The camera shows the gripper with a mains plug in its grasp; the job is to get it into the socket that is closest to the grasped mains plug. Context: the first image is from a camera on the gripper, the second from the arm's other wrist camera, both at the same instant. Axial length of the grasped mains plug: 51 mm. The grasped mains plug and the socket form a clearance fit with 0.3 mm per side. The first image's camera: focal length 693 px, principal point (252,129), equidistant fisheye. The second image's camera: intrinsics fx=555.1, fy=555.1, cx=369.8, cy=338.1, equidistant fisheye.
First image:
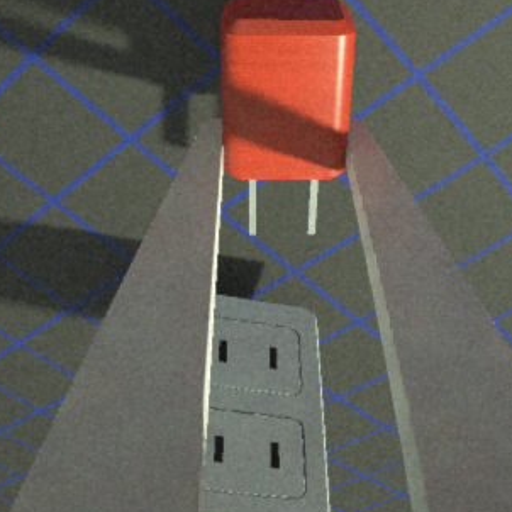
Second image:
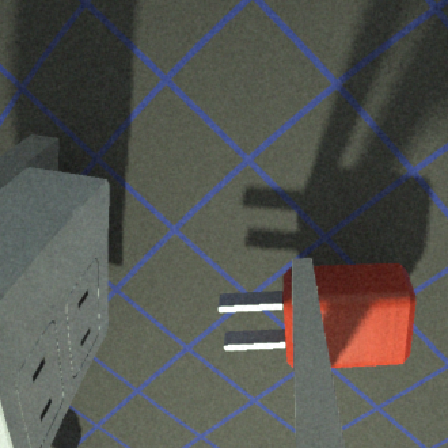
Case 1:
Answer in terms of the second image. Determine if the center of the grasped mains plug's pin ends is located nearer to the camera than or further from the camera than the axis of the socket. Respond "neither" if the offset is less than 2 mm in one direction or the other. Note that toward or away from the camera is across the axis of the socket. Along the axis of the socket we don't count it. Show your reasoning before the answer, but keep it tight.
The second image: tip at (221,322), socket at (84,318)
The first image: tip at (281,226), socket at (248,354)
Let g be the gap along the axis, d the offset away from the second image's camera, and s the offset downward in the second image
s ≈ -6.3 mm
In the second image it looks 36.2 mm out along the axis: 0.95 g + 0.32 d + 0.01 s = 36.2
In the first image it looks 28.7 mm out along the axis: 0.61 g + 0.73 d - 0.31 s = 28.7
Solving: g = 35.9 mm, d = 6.6 mm
Final answer: further

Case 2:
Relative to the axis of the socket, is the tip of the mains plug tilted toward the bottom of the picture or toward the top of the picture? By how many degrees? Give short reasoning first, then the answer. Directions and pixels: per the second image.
Tip at (221,322)
50 mm back along its center line: (406,313)
If it were straight, that would be at (400,358)
The difference has a component of 44.7 px toward the top of the picture
At about 3.63 px/mm, that's 44.7 / 3.63 = 12.3 mm
Its tail end leans asin(12.3 / 50) = 14° that way, so its tip points toward the bottom of the picture
Final answer: down, 14 deg

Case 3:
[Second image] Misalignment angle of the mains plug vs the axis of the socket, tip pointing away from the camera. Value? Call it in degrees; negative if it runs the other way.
3
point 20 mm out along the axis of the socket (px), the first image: (267,304)
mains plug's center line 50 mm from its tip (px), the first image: (286,9)
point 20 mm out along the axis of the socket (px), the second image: (155,333)
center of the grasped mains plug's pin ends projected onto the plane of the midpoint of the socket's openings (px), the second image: (96,296)
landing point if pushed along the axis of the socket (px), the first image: (245,325)

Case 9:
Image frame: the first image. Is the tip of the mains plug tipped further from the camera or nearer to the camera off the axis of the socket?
nearer

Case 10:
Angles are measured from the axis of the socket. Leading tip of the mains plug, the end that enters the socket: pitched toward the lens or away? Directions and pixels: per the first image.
Toward the lens

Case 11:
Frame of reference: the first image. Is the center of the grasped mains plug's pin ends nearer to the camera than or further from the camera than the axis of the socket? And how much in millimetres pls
further, 8.6 mm

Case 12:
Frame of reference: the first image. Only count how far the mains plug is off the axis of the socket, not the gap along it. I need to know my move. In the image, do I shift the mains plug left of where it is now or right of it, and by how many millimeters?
Right of it, 3.2 mm

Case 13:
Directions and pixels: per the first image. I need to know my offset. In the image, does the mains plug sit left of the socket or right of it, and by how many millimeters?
Left of it, 3.2 mm
